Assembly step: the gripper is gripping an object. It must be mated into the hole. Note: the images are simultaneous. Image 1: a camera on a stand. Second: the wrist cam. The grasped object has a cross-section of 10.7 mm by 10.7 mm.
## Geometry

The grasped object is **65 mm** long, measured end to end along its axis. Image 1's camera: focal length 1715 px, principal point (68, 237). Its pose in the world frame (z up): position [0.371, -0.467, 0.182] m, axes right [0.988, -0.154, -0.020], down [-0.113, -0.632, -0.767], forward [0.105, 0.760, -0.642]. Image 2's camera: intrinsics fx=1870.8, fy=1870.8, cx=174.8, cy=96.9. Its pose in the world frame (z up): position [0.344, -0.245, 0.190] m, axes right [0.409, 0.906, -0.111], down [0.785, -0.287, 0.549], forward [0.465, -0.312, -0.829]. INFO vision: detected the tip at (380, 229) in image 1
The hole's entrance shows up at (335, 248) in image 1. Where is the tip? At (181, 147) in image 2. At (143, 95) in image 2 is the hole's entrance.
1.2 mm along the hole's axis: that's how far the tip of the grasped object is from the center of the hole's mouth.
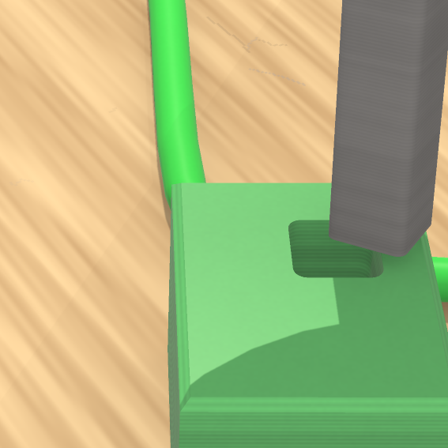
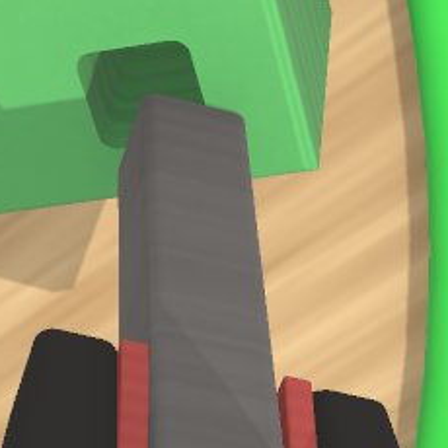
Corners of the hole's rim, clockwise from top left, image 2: (72, 55), (186, 37), (213, 135), (103, 151)
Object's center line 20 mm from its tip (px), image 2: (188, 266)

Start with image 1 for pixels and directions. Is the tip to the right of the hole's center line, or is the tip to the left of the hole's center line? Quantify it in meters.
0.005 m right

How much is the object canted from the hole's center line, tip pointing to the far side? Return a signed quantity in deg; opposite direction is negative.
-8

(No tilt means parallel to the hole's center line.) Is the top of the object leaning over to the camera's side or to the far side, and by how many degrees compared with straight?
To the far side, 8 degrees.

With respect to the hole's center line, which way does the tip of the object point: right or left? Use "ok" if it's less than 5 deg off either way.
ok

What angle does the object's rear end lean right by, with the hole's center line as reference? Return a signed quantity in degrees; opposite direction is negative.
-2
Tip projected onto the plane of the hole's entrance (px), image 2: (182, 141)
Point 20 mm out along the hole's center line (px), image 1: (348, 122)

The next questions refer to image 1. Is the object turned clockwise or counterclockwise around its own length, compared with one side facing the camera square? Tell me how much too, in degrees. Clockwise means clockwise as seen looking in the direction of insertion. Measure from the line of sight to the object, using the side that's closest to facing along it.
21 deg clockwise

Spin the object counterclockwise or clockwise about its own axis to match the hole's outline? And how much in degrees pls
30 deg counterclockwise

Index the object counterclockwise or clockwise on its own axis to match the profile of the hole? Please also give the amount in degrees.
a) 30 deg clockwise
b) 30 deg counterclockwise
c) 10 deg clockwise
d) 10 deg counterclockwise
b
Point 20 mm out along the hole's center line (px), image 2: (115, 218)
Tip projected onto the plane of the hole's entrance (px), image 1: (379, 236)
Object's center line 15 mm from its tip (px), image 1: (388, 126)

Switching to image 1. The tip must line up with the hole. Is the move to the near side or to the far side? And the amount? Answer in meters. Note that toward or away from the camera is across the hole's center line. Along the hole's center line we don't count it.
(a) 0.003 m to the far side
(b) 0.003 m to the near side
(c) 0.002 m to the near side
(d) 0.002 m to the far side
b

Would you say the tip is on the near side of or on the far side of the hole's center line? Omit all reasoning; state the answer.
Far side
